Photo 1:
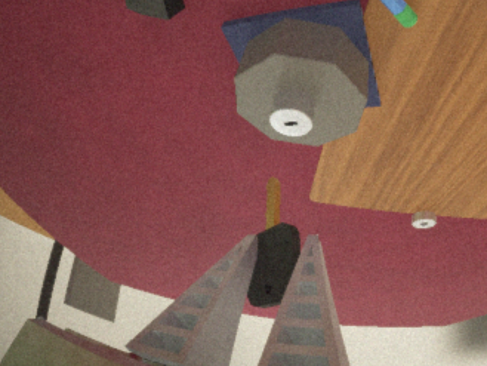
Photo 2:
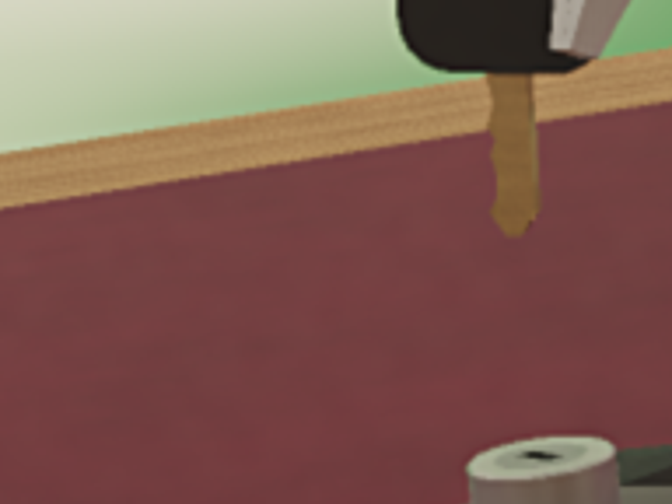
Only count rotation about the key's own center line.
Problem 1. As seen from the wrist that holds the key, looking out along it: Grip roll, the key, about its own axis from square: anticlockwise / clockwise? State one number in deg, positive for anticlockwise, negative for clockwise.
31
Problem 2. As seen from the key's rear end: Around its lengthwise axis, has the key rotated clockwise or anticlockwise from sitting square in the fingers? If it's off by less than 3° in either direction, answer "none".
Anticlockwise
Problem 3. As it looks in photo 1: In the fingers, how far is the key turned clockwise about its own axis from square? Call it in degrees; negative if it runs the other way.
-31
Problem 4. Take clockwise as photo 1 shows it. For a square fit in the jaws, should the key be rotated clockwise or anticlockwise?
Clockwise
